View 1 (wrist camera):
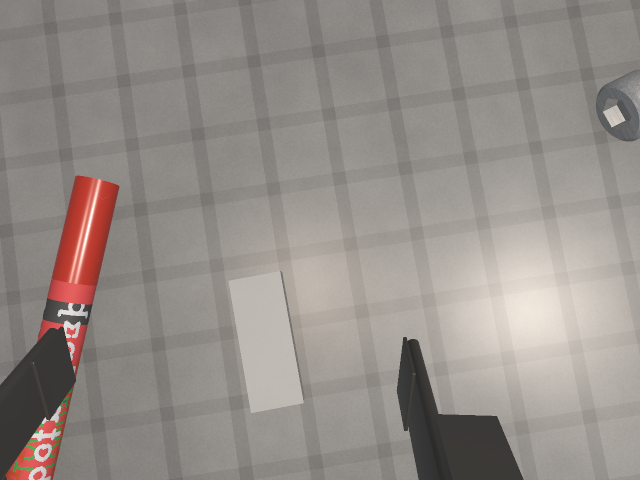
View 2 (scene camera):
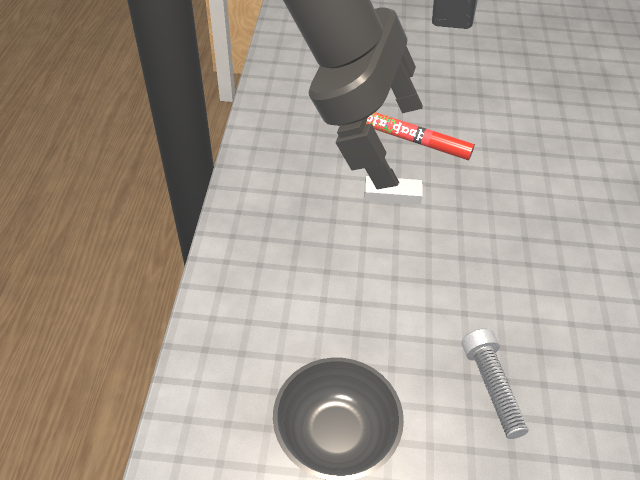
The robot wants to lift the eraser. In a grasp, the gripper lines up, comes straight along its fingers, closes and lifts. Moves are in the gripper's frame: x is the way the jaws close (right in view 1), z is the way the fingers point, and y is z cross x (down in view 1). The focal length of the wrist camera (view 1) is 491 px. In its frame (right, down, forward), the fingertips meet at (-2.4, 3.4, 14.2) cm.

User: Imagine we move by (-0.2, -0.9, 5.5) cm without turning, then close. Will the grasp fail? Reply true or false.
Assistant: true

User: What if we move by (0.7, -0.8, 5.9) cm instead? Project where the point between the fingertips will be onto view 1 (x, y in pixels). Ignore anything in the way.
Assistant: (278, 246)

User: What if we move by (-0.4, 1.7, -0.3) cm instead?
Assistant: (224, 410)
